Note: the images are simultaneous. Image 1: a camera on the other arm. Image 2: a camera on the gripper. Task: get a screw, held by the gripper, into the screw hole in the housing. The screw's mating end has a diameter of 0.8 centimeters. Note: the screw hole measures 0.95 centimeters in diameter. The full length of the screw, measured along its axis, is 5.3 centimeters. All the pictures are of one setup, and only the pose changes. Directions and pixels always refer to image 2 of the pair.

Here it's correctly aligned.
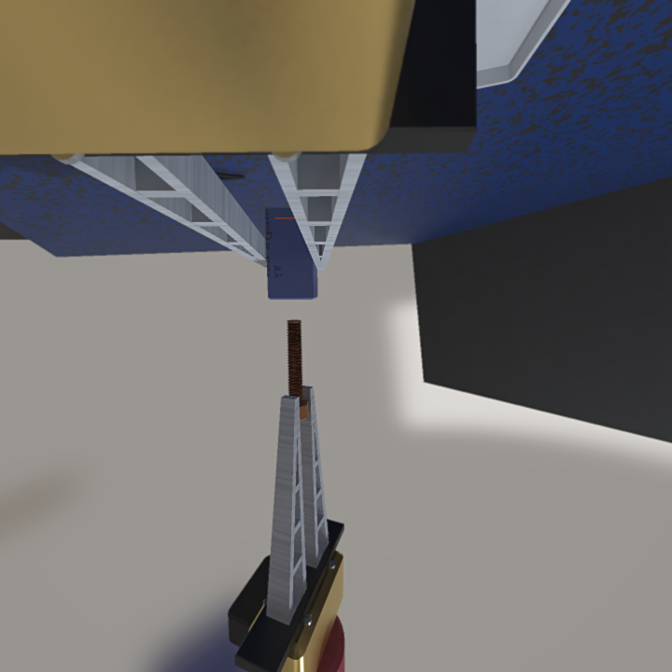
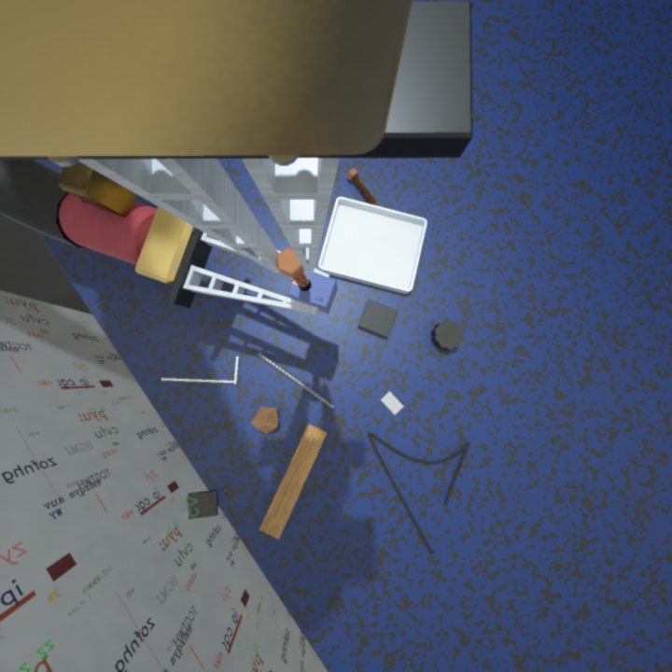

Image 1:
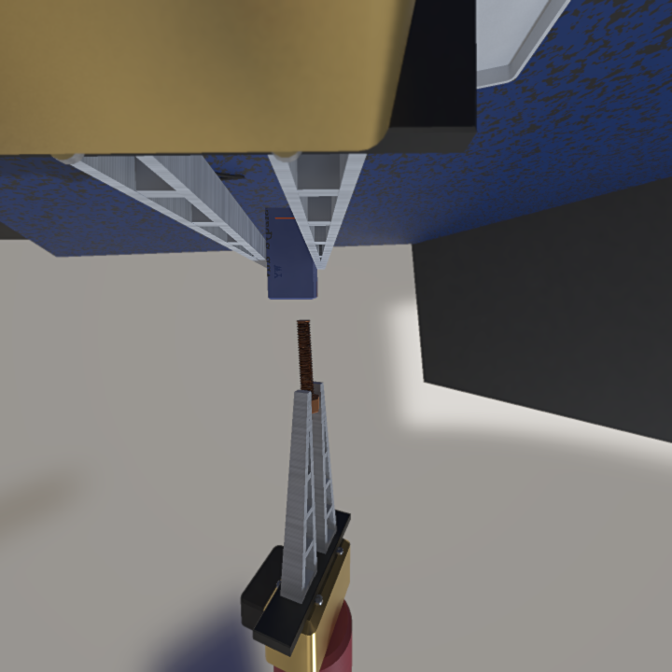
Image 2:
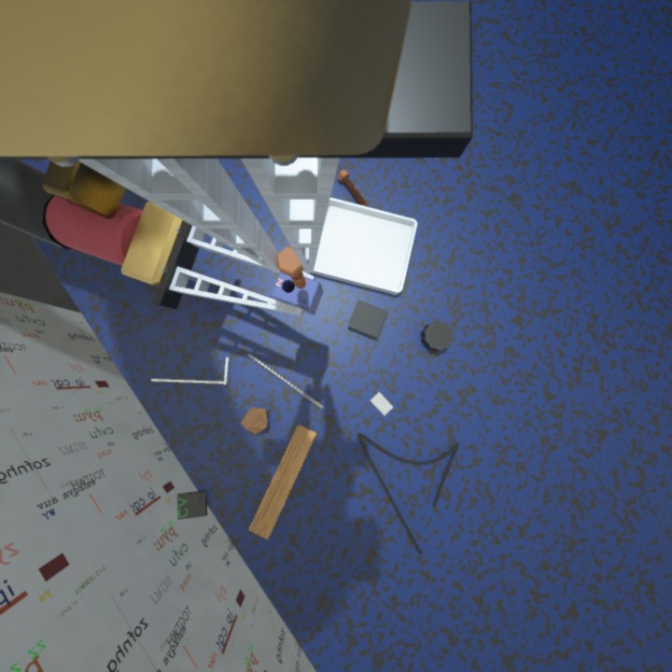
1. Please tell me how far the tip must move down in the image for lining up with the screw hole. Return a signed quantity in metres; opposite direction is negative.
-0.0002

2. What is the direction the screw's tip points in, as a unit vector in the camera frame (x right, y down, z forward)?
[-0.02, 0.05, 1.00]

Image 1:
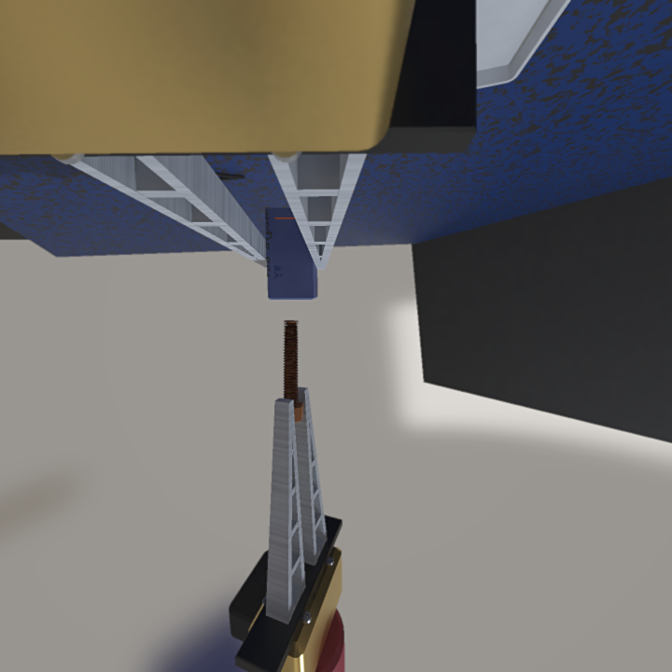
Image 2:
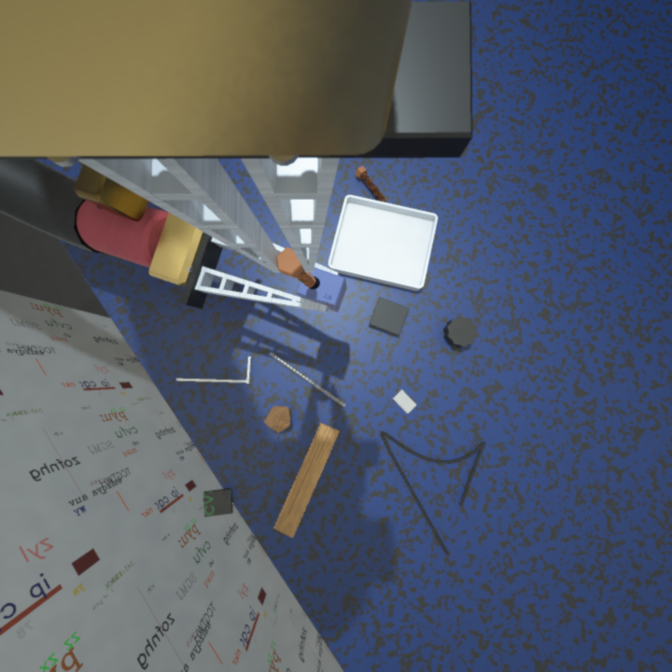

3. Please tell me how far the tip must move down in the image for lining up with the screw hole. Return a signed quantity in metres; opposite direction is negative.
-0.0012

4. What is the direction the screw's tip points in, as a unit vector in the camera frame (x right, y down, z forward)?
[0.10, 0.02, 0.99]

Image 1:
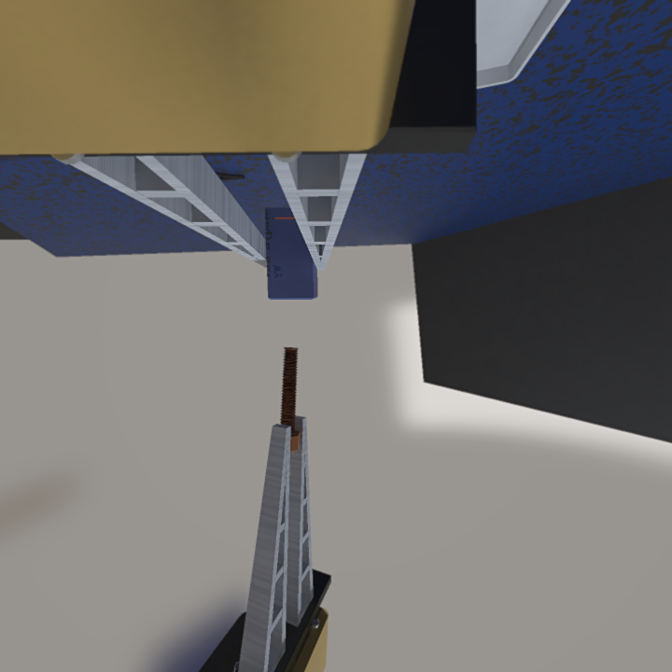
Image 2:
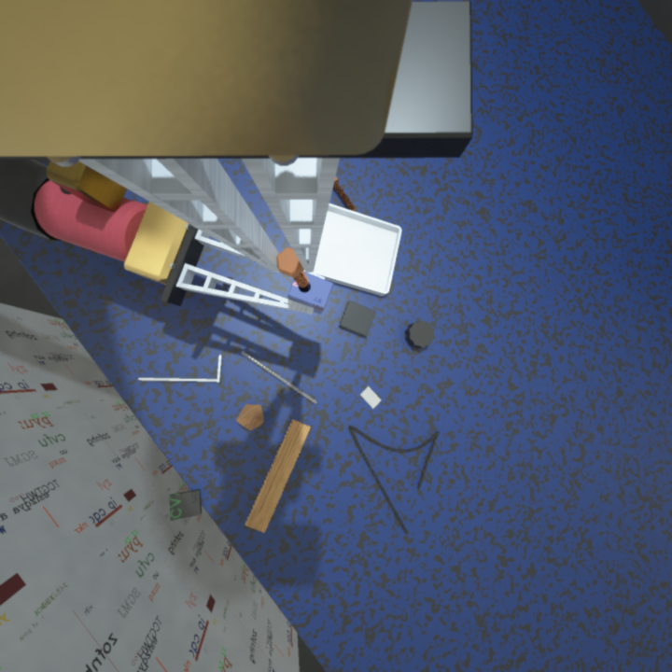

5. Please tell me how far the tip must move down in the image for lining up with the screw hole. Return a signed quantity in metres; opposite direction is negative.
-0.0012

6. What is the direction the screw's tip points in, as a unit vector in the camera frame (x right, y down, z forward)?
[0.01, 0.02, 1.00]
